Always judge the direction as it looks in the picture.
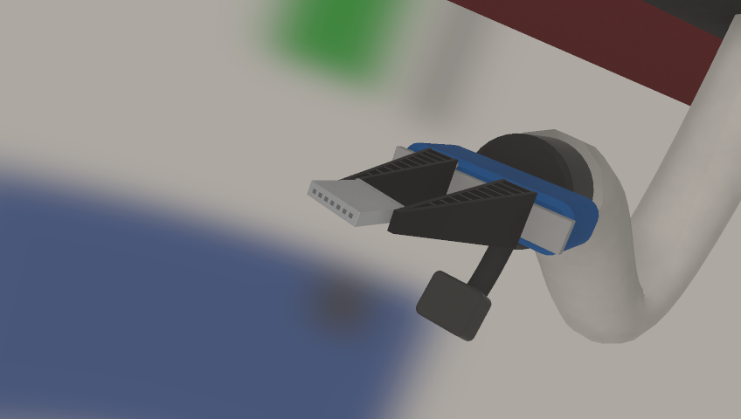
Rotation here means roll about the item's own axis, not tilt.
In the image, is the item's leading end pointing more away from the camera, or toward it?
toward
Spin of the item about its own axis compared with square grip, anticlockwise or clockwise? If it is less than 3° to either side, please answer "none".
clockwise
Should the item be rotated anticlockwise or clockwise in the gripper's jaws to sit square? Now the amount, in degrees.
4° anticlockwise
